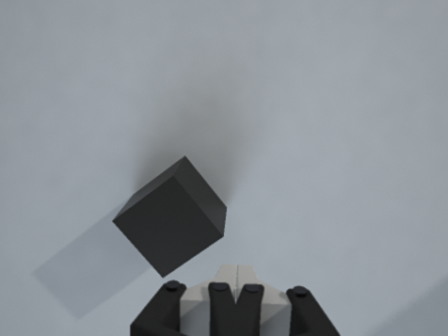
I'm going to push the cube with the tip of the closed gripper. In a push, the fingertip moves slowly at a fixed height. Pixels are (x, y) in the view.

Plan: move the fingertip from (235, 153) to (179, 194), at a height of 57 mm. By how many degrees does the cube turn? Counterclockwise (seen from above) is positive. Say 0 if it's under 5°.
18
